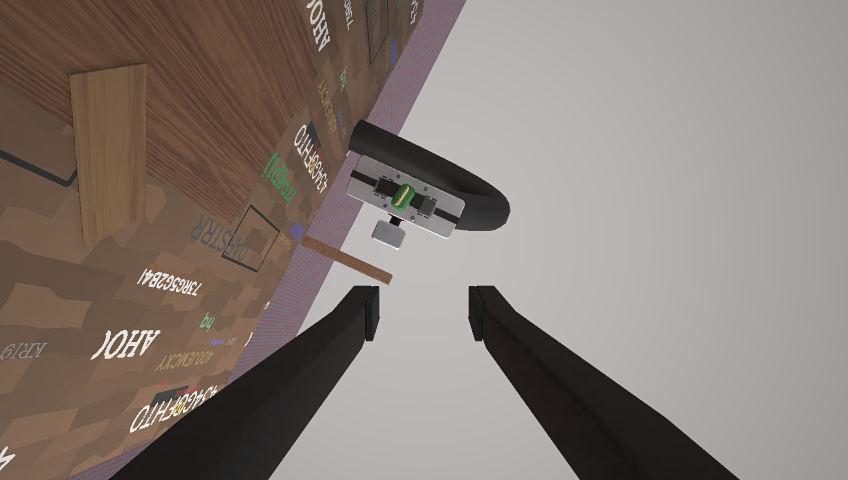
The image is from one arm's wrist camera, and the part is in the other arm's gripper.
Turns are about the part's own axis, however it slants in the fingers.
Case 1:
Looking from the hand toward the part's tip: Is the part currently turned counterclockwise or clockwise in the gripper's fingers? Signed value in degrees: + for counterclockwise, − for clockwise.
10
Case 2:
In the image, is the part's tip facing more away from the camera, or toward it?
toward
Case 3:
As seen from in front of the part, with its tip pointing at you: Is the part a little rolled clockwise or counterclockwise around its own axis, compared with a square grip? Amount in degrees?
clockwise, 10°
